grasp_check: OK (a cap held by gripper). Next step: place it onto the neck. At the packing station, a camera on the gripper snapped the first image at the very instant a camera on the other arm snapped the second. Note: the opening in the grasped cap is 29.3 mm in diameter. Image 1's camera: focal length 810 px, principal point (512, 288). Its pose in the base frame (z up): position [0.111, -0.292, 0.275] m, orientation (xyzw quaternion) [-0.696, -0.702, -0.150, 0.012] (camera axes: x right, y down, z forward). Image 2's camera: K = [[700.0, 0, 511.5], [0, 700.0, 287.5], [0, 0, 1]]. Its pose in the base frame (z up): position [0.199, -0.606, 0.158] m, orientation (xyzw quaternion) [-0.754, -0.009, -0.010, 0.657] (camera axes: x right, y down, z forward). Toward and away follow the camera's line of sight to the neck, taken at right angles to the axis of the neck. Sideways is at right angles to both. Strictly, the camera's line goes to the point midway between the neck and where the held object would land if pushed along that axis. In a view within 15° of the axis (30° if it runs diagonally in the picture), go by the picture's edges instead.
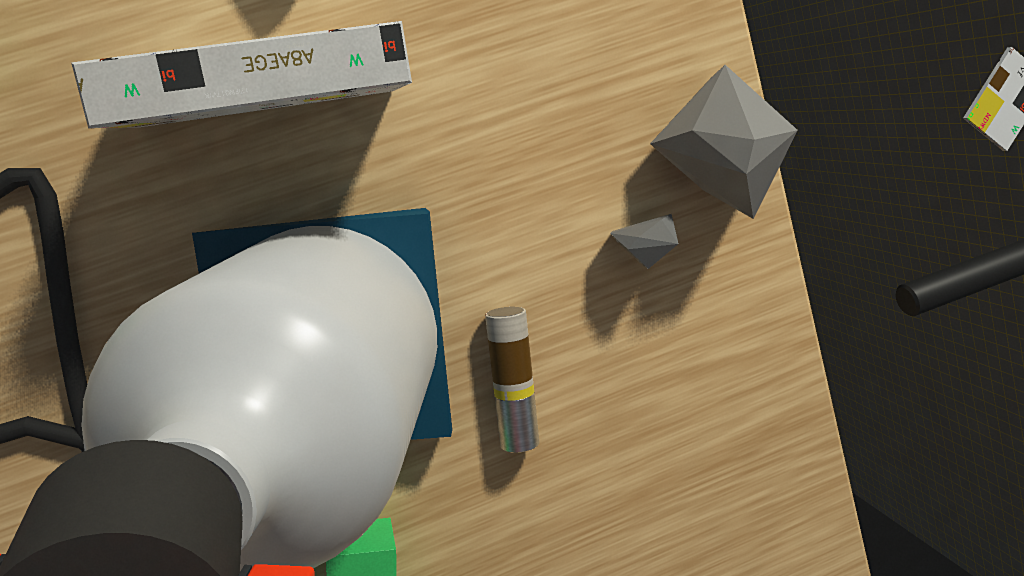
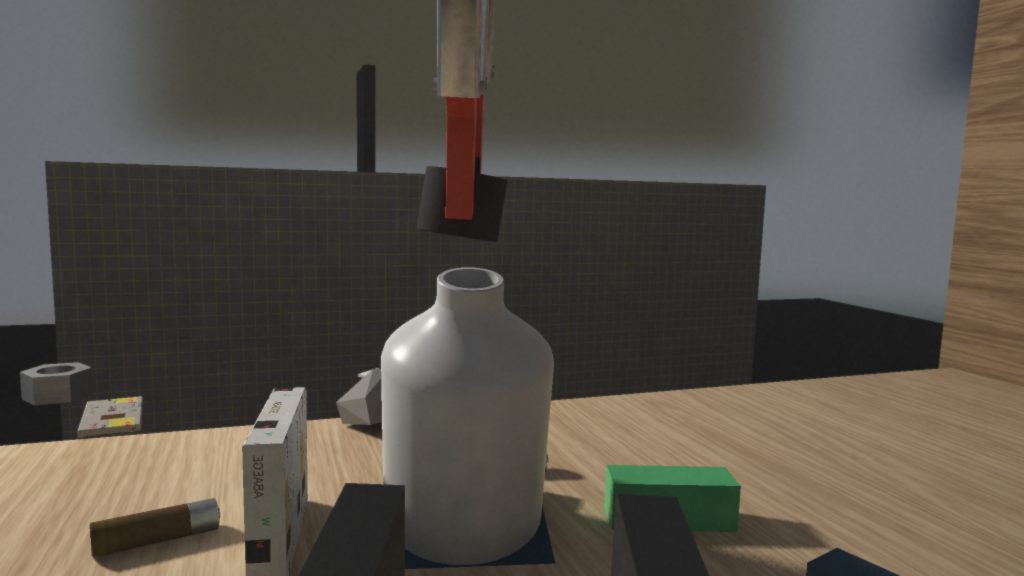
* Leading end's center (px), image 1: (138, 526)
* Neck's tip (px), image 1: (182, 507)
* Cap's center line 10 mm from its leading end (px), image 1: (128, 565)
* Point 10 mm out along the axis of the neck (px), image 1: (159, 534)
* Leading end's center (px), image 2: (457, 235)
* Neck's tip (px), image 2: (470, 278)
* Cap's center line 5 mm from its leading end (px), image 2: (459, 223)
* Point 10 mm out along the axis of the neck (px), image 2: (471, 255)
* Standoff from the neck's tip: 0.0182 m
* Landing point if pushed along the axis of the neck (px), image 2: (456, 277)
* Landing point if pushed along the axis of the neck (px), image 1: (182, 478)

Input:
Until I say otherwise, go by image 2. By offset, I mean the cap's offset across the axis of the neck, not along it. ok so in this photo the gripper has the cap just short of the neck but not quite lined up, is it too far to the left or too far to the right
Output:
too far to the left

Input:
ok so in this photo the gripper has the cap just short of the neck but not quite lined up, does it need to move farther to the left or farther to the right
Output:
farther to the right

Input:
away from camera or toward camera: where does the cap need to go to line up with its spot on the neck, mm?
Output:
toward camera, 0.7 mm

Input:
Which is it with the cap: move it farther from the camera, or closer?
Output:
Move it closer to the camera, 0.7 mm.

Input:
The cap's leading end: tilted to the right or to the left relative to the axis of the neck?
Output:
Left

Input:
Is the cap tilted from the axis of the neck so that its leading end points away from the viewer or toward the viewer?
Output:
Toward

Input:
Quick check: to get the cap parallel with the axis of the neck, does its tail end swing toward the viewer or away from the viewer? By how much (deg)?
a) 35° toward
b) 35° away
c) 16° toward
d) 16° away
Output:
c
